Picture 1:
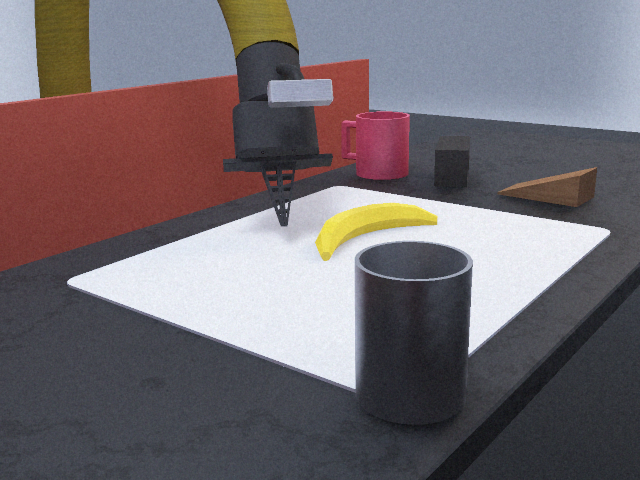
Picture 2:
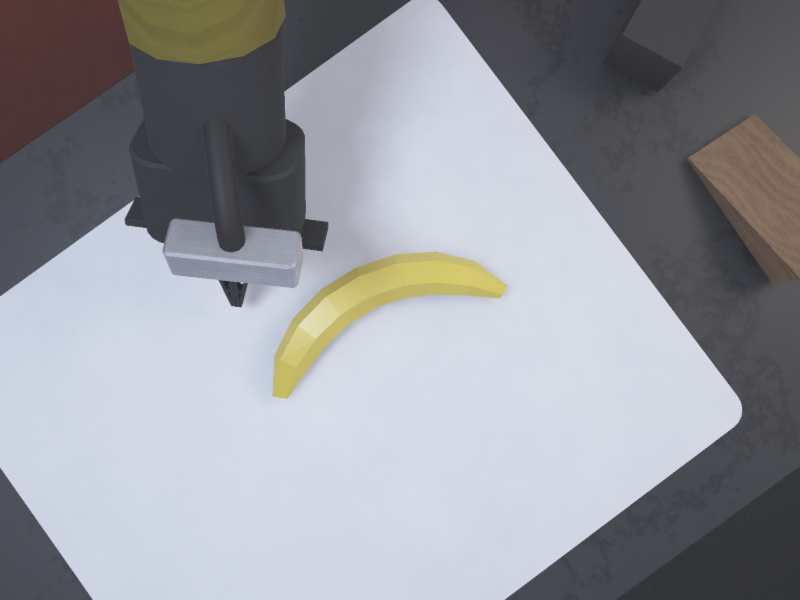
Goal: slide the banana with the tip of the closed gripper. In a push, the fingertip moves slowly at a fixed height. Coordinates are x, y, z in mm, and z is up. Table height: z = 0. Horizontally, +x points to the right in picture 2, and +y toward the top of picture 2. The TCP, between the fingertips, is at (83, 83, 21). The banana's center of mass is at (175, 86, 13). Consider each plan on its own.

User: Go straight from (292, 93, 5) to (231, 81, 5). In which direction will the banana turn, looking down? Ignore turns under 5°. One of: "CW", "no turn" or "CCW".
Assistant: no turn

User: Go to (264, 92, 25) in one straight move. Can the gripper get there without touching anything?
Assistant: No.

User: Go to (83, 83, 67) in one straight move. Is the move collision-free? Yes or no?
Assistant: Yes
